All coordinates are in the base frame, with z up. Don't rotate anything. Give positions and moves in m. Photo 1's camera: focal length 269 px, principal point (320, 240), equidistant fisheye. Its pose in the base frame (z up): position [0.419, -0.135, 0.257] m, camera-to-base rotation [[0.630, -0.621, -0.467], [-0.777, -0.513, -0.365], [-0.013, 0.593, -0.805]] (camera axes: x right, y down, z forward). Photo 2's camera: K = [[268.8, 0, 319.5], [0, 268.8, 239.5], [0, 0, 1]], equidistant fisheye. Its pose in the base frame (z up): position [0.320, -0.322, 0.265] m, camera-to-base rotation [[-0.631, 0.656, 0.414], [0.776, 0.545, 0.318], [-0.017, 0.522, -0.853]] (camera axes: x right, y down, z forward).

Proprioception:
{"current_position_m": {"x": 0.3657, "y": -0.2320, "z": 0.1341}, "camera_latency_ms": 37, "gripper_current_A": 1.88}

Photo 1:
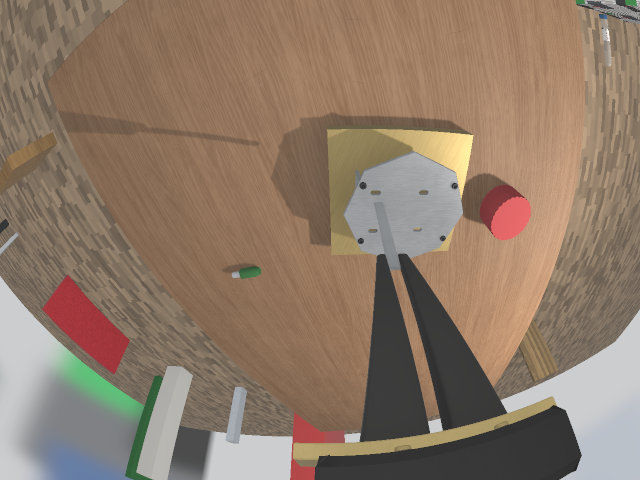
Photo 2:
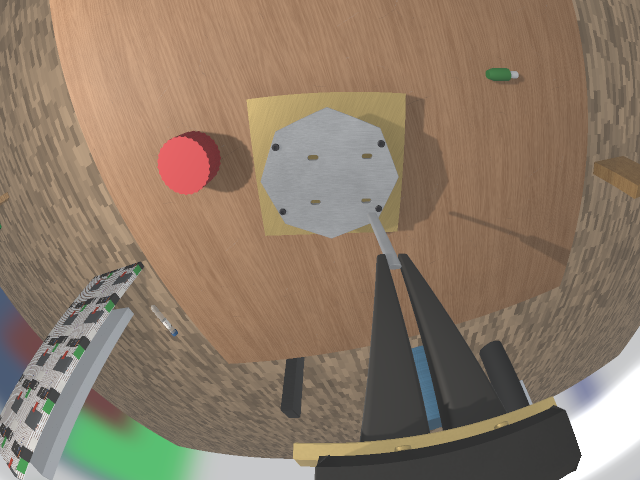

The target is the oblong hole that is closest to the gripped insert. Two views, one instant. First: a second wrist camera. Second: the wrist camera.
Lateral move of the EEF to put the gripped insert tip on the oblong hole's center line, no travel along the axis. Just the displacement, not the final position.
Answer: {"x": -0.0007, "y": -0.0023, "z": 0.0000}
